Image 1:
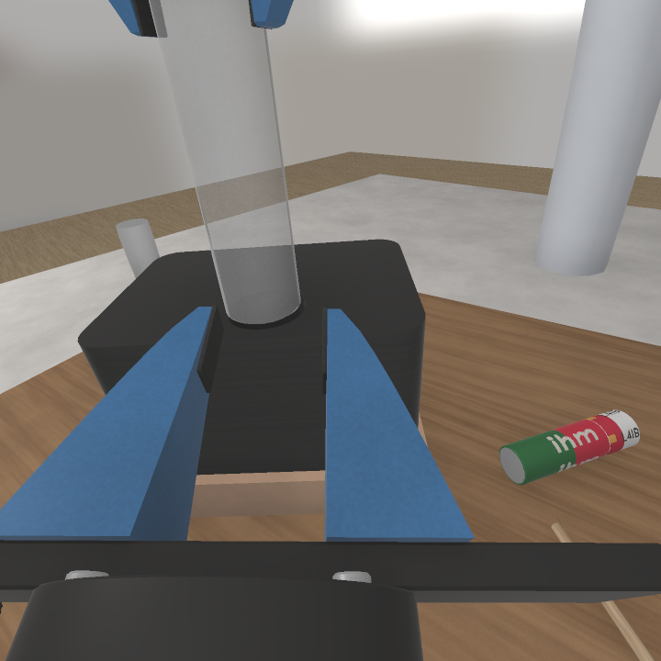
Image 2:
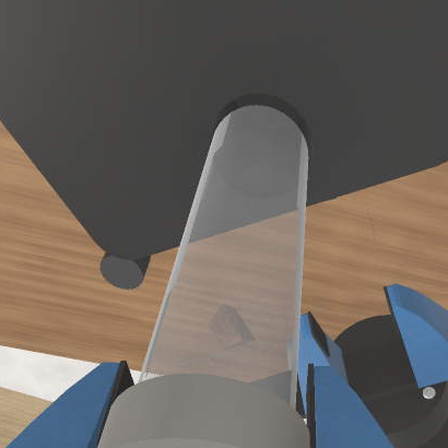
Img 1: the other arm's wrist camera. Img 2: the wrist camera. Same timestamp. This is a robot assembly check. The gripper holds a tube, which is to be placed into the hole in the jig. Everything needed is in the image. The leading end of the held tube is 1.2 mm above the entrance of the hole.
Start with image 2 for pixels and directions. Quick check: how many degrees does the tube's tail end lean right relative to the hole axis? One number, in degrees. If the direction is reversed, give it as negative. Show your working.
Tip at (260, 155)
50 mm back along its center line: (242, 260)
If it were straight, that would be at (241, 259)
The difference has a component of 0.9 px right
At about 4.34 px/mm, that's 0.9 / 4.34 = 0.2 mm
Its tail end leans asin(0.2 / 50) = 0° that way
Answer: 0
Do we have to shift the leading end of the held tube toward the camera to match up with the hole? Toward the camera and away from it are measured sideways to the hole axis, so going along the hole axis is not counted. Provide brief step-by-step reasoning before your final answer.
Image 2: tip at (260, 155), hole at (261, 150)
Image 1: tip at (264, 306), hole at (266, 308)
Let g be the gap along the axis, d the offset away from image 2's camera, and s the offset to the right in image 2
s ≈ -0.1 mm
In image 2 it looks 1.3 mm out along the axis: 0.44 g + 0.9 d = 1.3
In image 1 it looks 0.7 mm out along the axis: 0.88 g - 0.32 d - 0.35 s = 0.7
Solving: g = 1.1 mm, d = 0.9 mm
Answer: Yes
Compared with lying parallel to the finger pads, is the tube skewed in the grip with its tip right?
Yes
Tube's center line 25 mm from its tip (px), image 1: (252, 244)
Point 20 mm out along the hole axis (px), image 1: (257, 259)
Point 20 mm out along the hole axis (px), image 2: (254, 185)
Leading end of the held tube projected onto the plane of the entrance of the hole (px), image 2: (260, 153)
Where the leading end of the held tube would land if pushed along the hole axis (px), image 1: (264, 309)
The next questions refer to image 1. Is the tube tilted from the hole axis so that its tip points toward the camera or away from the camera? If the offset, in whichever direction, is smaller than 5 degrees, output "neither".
neither
